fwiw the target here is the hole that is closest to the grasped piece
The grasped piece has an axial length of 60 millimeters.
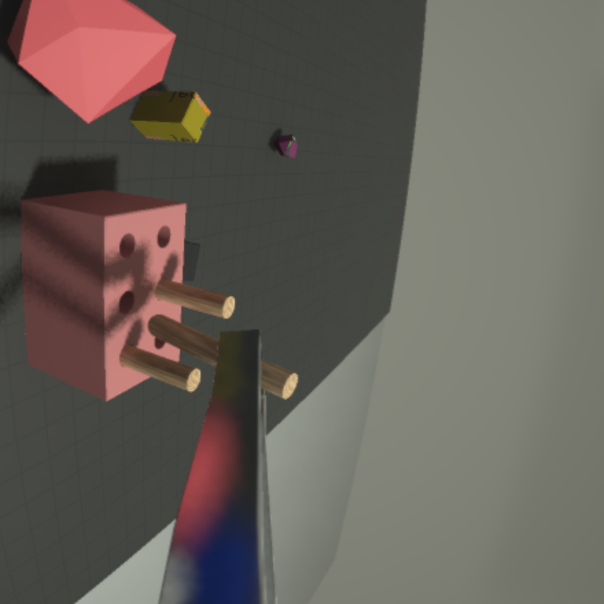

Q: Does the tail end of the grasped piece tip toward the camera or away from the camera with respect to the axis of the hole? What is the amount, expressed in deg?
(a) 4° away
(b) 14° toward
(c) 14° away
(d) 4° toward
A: d
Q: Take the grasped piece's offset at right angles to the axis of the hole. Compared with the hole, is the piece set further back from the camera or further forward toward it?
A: Further back
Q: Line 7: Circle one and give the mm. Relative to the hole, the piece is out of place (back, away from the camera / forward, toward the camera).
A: Back, away from the camera, 4.0 mm
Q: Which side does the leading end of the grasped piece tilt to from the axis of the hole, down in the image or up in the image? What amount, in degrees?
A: Up, 6°
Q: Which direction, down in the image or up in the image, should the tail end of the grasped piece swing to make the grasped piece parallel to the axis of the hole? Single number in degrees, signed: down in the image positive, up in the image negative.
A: -6
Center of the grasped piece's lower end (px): (151, 322)
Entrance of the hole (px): (127, 302)
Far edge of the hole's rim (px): (133, 304)
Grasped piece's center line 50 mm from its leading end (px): (263, 374)
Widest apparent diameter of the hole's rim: 24 px
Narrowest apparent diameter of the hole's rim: 15 px
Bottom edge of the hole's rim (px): (123, 314)
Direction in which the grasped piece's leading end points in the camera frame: [-0.82, -0.26, 0.50]
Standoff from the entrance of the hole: 10.3 mm
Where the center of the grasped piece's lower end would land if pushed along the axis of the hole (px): (129, 315)
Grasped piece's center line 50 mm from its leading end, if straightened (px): (273, 359)
